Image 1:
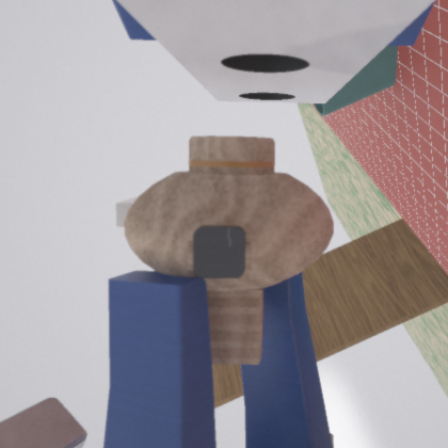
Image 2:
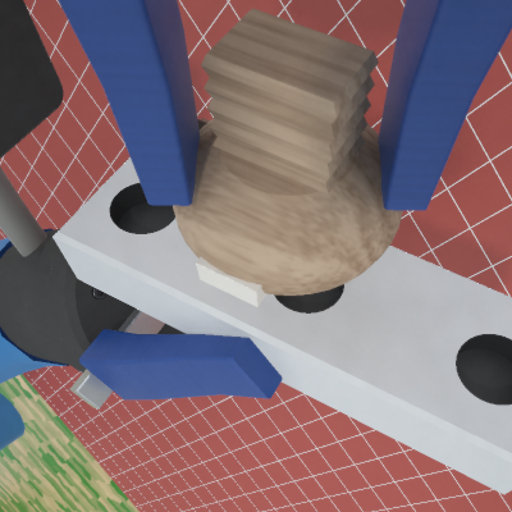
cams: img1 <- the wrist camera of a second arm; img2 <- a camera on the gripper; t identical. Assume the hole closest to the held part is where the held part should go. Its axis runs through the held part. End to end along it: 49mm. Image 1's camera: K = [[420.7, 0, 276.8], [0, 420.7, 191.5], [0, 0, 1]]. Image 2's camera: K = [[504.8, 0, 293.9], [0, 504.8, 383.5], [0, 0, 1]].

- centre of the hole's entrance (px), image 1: [265, 64]
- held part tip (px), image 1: [232, 137]
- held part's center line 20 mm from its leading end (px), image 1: [231, 222]
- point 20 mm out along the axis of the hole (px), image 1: [264, 149]
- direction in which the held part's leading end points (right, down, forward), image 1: [0.02, -1.00, -0.09]
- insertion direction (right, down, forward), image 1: [0.02, -1.00, -0.09]
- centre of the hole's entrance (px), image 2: [307, 282]
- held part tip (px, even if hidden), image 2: [287, 256]
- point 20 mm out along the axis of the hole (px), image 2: [311, 232]
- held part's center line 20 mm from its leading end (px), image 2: [288, 194]
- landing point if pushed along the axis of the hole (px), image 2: [286, 297]
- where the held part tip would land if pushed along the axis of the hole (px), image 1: [233, 61]
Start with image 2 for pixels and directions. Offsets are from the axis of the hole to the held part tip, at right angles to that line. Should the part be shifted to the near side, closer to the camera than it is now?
No
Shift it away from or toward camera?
Away
